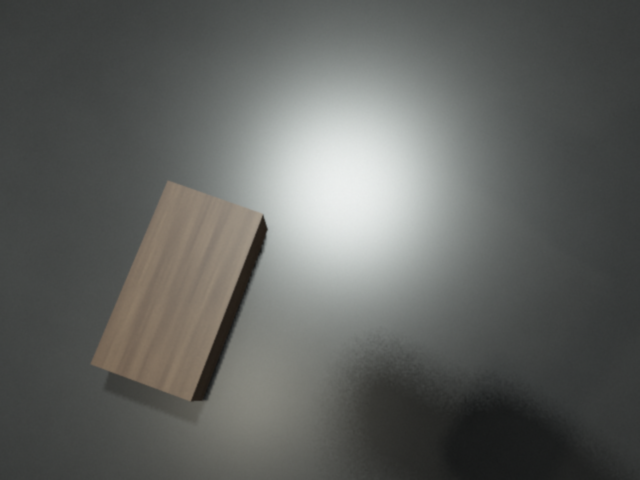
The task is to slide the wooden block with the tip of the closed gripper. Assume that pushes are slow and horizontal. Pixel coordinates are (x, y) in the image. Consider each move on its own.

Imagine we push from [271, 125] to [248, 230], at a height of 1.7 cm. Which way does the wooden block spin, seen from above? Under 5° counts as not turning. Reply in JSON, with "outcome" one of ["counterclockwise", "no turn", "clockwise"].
{"outcome": "clockwise"}

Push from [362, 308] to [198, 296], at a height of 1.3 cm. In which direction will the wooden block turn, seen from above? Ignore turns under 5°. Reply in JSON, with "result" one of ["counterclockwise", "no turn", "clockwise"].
{"result": "no turn"}
